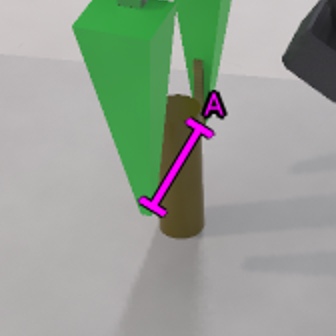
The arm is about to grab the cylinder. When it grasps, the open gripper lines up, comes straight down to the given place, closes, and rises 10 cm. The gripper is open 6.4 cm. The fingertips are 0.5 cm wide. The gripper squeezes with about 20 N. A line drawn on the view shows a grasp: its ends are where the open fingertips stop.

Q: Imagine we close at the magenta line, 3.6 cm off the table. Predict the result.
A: It's held firmly, and lifts cleanly.
